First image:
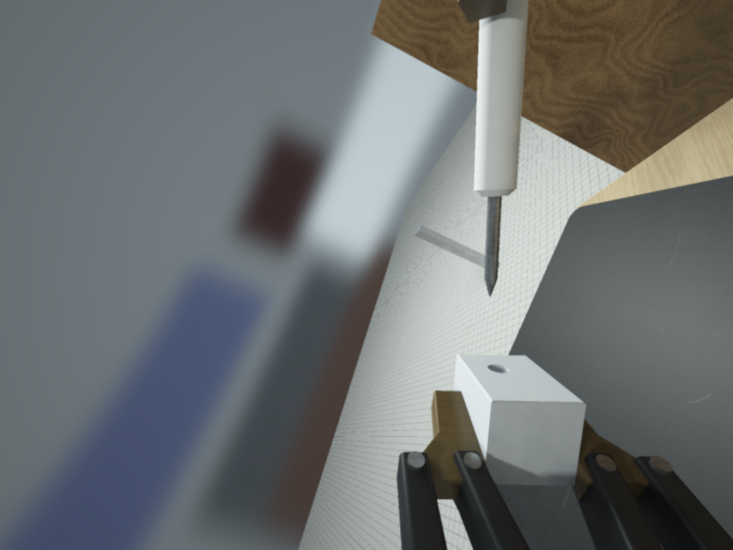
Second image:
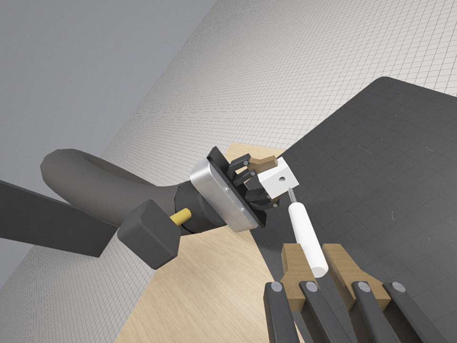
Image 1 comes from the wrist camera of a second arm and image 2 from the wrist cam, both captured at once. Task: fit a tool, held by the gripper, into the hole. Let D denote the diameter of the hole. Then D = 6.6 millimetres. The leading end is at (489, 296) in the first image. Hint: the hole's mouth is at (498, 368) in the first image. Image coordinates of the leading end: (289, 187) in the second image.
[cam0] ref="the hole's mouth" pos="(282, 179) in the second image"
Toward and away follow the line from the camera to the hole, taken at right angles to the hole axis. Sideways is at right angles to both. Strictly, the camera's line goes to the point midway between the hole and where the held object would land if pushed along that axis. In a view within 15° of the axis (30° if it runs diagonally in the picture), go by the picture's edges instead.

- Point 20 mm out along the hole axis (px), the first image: (503, 310)
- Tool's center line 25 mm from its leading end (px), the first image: (493, 219)
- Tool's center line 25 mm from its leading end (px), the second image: (294, 202)
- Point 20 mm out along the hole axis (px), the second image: (287, 189)
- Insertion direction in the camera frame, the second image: [-0.01, -0.43, 0.90]
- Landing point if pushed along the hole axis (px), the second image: (282, 175)
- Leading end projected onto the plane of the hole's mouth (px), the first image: (483, 365)
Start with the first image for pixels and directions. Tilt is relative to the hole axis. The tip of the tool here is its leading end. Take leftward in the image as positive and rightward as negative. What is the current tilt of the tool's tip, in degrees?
-2°
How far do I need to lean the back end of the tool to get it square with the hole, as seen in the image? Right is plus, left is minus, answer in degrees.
2°
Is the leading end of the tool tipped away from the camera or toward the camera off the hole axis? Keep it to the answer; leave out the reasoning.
Away
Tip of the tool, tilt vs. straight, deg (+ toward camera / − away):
-7°
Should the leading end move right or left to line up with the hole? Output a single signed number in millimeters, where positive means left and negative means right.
-4.5
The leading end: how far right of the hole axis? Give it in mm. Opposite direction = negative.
-4.5
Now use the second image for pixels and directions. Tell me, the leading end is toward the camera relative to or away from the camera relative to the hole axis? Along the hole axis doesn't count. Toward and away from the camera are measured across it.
Toward
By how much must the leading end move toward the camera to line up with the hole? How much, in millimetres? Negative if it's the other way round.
-3.9
